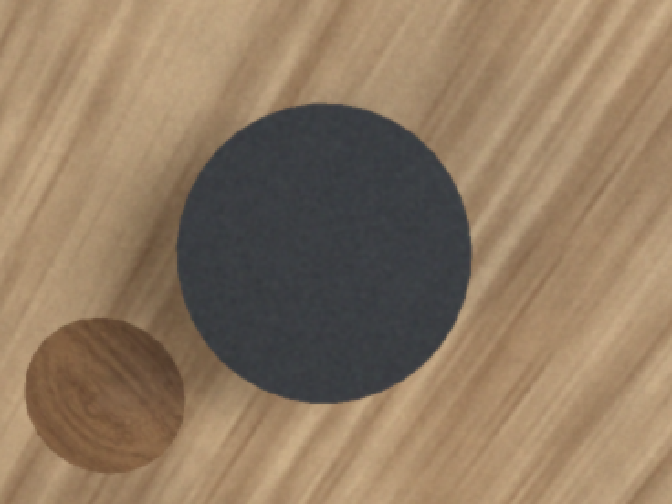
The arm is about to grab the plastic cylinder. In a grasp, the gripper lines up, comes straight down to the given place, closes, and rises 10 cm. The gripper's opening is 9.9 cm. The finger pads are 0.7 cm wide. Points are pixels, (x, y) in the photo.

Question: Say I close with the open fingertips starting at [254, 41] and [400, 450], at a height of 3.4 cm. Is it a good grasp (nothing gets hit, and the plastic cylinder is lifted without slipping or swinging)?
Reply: Yes
